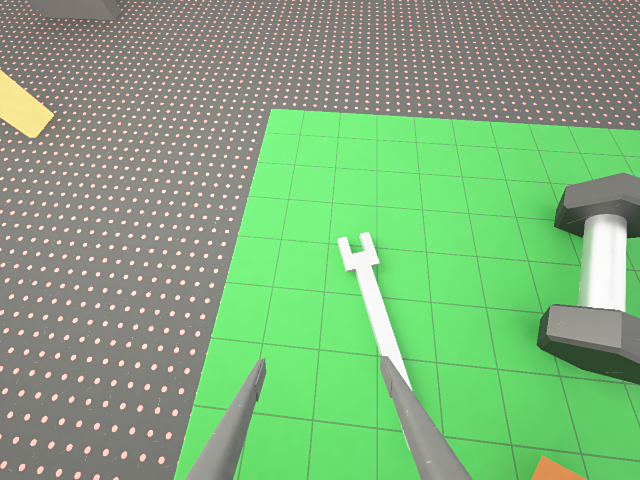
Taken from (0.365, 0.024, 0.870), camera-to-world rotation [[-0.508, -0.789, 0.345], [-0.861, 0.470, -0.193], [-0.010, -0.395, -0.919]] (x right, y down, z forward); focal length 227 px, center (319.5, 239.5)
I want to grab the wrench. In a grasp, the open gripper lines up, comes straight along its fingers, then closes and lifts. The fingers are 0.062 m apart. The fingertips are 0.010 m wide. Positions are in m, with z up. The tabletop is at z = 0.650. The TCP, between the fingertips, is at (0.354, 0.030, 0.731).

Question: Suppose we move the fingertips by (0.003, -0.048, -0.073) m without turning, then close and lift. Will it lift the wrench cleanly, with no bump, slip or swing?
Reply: Yes

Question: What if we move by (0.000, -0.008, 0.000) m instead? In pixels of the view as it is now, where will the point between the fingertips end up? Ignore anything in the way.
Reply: (336, 354)

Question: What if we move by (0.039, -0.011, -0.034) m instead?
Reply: (309, 299)
